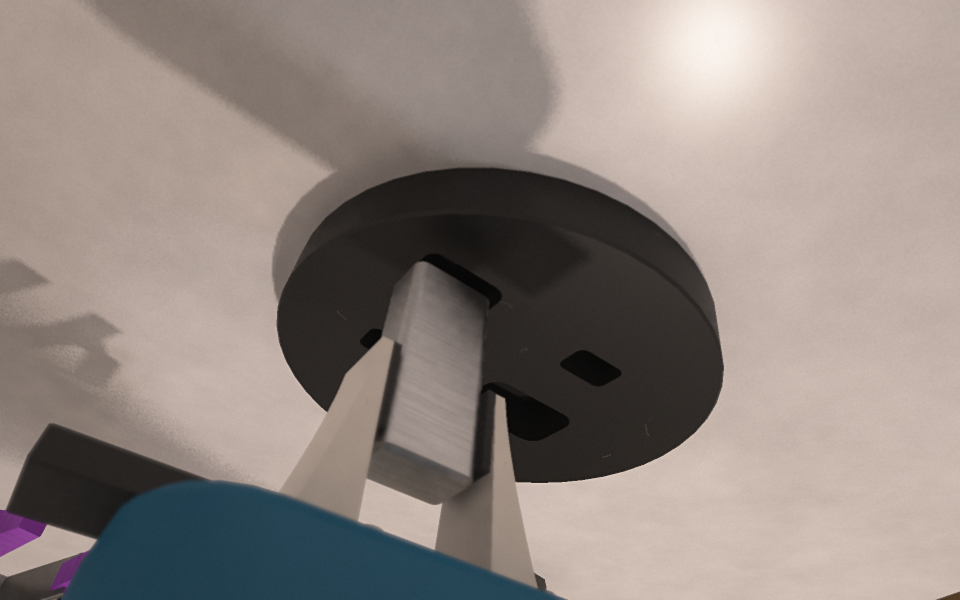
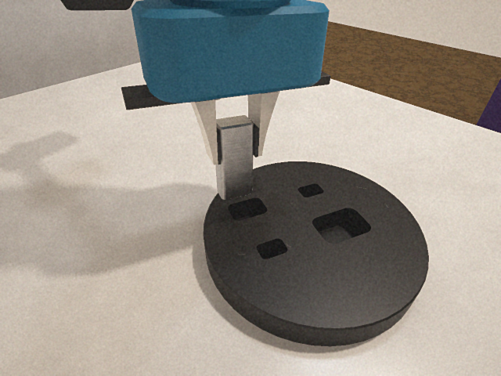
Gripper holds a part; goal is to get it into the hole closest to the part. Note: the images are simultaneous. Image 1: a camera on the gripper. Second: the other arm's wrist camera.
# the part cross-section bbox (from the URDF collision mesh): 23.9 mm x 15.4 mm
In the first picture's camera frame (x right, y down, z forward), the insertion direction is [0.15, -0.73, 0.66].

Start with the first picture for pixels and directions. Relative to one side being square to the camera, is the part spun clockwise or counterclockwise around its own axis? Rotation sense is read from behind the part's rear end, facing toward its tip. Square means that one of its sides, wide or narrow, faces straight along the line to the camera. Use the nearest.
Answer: clockwise
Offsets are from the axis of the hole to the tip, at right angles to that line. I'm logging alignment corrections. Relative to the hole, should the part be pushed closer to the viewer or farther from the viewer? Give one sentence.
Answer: It should be pushed farther from the viewer.
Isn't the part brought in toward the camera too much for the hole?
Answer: Yes
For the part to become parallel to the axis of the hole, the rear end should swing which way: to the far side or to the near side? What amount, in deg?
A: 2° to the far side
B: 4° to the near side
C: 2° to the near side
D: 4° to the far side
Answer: D
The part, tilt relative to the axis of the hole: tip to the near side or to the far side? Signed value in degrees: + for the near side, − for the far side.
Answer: -4
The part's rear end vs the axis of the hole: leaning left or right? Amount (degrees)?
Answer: right, 4°
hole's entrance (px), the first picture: [453, 288]
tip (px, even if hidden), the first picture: [442, 292]
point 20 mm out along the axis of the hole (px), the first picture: [440, 340]
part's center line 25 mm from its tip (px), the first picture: [430, 363]
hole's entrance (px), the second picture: [247, 208]
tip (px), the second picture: [234, 192]
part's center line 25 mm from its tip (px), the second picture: [234, 162]
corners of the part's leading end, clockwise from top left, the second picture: [218, 190], [245, 184], [251, 193], [223, 200]
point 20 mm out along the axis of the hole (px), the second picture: [247, 188]
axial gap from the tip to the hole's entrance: 12.0 mm
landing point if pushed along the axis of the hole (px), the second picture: [235, 204]
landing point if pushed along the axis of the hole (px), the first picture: [449, 262]
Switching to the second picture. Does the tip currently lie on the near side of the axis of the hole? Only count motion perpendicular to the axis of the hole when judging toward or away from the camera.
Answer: no
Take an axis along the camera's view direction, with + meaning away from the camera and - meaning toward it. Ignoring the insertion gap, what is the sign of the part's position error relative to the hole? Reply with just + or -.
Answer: +
